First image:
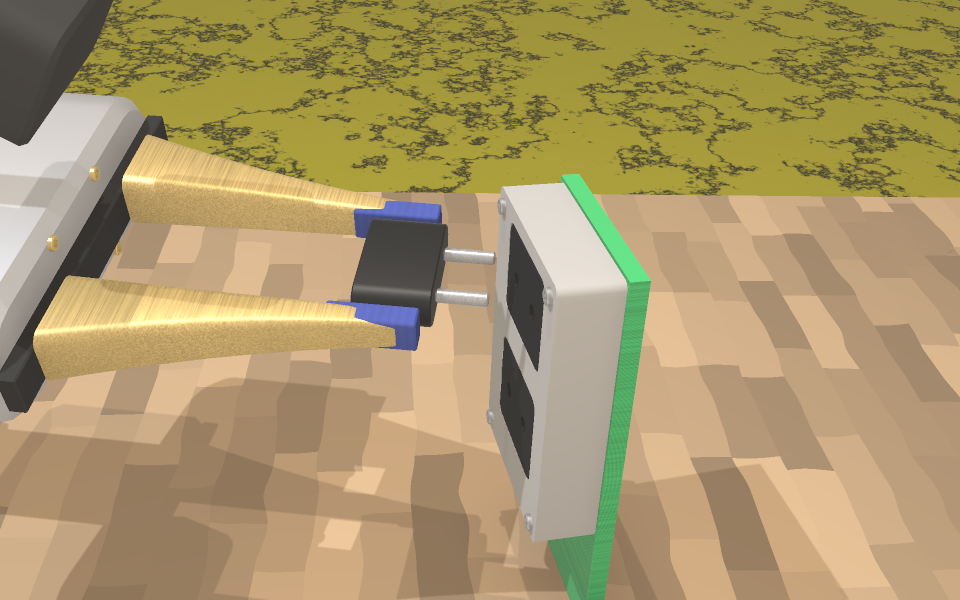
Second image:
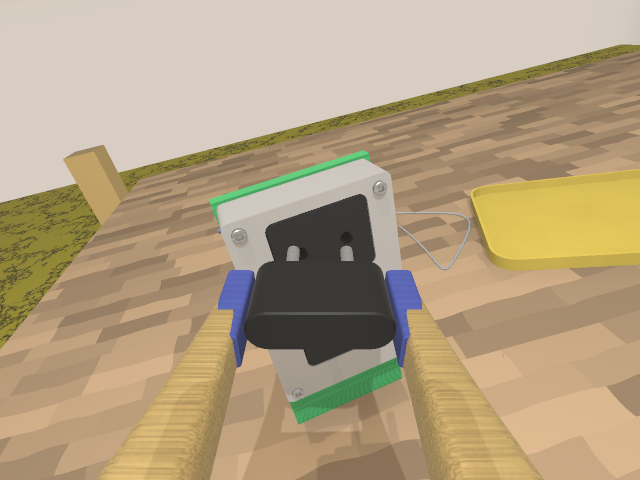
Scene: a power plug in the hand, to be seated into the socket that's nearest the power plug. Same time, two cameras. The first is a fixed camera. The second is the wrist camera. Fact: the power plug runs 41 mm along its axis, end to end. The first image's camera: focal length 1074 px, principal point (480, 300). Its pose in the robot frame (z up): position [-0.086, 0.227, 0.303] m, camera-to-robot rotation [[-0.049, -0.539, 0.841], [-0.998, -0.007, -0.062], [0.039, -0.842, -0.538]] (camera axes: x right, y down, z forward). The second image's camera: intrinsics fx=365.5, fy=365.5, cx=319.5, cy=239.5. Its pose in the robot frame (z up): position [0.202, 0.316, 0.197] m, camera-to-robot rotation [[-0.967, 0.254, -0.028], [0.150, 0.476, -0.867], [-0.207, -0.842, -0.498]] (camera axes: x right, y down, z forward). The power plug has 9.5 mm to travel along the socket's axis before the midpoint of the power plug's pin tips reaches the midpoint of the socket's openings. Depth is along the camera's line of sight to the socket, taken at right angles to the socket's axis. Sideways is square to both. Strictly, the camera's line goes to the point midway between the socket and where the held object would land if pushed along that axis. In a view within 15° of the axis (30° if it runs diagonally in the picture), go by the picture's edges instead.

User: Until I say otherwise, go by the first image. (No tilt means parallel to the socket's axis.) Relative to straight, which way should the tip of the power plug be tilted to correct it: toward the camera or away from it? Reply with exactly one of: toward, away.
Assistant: away
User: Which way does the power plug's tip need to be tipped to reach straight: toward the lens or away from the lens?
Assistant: Away from the lens, by 16°.
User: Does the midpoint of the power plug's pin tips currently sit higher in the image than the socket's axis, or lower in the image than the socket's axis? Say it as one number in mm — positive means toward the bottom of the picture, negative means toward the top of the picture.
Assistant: -6.3
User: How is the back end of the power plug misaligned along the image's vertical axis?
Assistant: Tilted up
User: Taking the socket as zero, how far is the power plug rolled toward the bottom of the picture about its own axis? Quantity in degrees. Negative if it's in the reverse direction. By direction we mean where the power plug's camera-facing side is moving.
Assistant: 12
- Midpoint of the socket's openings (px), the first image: (523, 296)
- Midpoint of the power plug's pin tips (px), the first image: (492, 278)
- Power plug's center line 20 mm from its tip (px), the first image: (428, 273)
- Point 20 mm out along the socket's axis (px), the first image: (461, 301)
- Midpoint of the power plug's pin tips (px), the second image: (320, 250)
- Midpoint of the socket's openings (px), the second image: (324, 245)
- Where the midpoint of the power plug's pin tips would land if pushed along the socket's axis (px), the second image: (312, 238)
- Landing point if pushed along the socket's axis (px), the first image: (521, 276)
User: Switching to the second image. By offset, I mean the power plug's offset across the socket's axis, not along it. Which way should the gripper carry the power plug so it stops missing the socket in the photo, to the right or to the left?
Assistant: It should carry it to the right.
